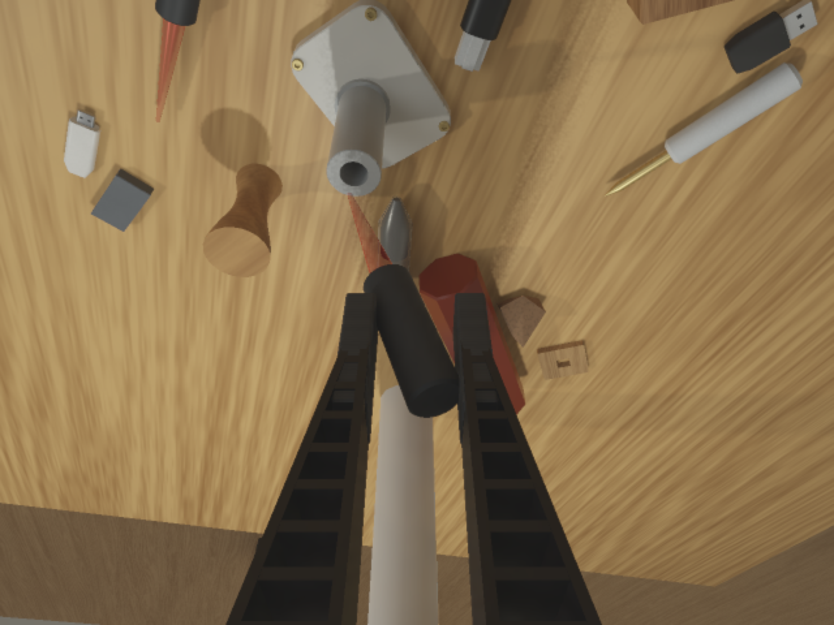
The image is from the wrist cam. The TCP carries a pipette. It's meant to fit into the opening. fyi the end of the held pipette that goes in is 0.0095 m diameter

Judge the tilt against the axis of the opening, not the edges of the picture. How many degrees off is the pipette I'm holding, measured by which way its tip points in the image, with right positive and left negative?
-17.2°
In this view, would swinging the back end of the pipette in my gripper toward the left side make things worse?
No
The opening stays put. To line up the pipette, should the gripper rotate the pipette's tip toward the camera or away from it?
Rotate the tip 5.1° toward the camera.
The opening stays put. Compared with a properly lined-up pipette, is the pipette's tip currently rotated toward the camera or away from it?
The tip is rotated 5.1° away from the camera.
